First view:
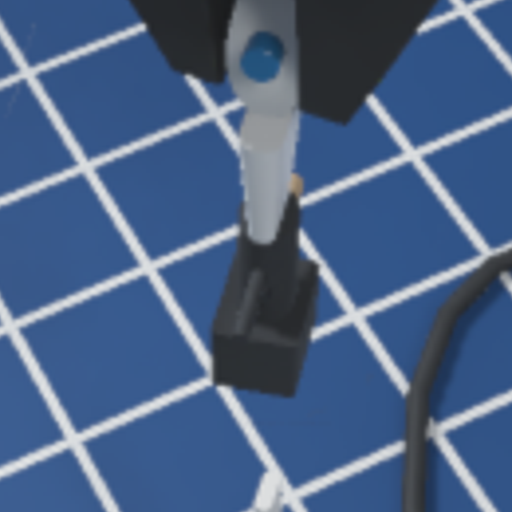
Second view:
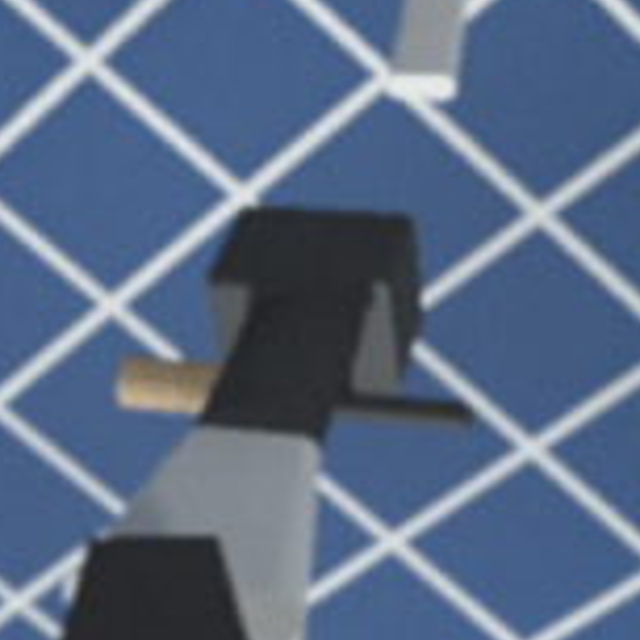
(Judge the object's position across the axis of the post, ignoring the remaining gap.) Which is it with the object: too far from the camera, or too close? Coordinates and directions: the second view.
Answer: Too far from the camera, 2.1 mm.
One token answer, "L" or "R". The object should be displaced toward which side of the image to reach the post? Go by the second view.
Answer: R
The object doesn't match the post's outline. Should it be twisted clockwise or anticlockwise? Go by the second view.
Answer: clockwise
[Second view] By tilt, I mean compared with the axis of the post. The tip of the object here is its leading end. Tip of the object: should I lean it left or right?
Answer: Left.
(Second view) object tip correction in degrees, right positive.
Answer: -7
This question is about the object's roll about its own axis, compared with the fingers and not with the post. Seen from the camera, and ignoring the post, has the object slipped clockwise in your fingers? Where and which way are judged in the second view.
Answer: No
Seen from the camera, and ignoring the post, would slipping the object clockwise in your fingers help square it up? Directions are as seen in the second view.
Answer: Yes
